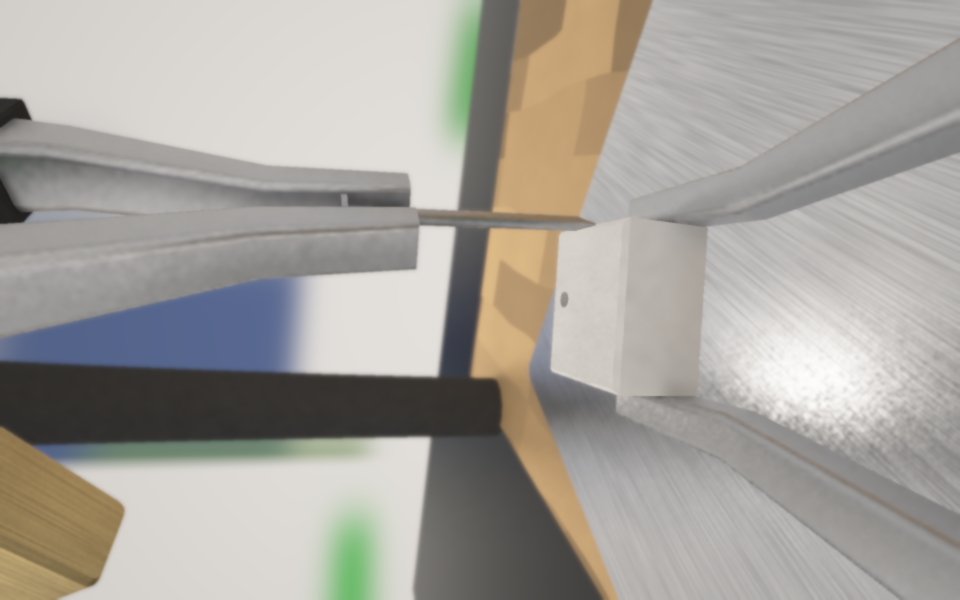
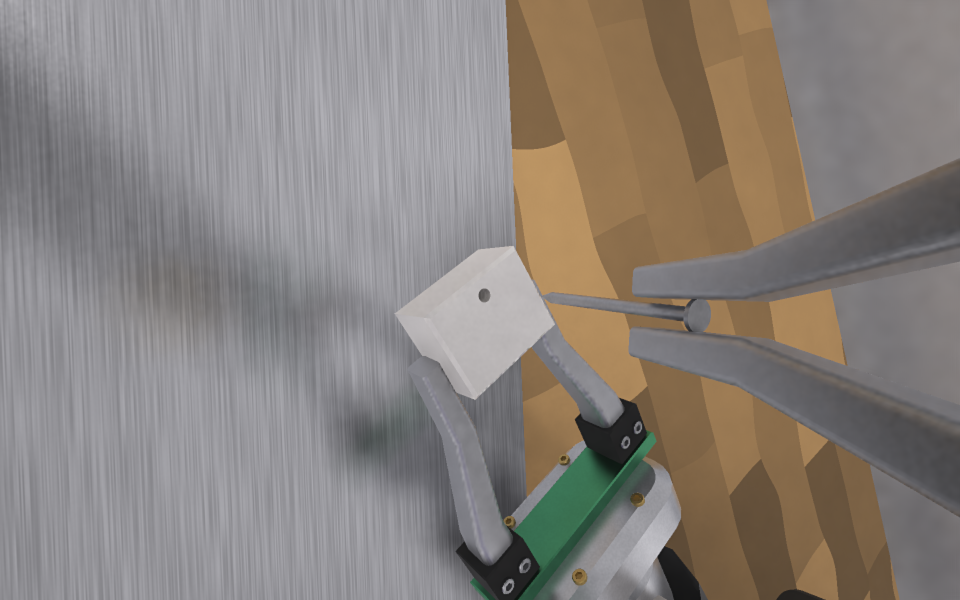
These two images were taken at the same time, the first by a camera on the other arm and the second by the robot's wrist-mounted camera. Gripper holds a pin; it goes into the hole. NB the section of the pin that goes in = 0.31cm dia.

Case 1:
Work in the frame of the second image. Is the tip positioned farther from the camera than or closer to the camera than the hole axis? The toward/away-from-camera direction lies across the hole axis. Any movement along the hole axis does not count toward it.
farther
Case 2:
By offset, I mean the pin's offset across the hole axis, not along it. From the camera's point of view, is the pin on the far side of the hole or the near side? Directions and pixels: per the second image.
The far side
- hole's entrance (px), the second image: (484, 295)
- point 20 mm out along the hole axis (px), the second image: (531, 297)
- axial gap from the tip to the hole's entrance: 0.2 mm
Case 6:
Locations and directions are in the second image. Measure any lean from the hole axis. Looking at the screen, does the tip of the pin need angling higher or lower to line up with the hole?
Lower
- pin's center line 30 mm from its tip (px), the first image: (457, 218)
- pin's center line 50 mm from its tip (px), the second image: (693, 315)
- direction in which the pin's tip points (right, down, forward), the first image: [0.95, -0.01, 0.32]
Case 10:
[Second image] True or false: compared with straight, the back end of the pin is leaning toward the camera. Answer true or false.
true
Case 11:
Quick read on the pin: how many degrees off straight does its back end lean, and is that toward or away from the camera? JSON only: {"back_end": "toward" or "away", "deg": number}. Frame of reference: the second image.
{"back_end": "toward", "deg": 3}
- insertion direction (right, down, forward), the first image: [0.95, 0.06, 0.31]
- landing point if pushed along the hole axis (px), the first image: (596, 224)
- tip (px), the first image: (595, 224)
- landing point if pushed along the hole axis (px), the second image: (541, 296)
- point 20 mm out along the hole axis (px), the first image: (482, 293)
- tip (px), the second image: (542, 296)
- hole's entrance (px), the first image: (564, 299)
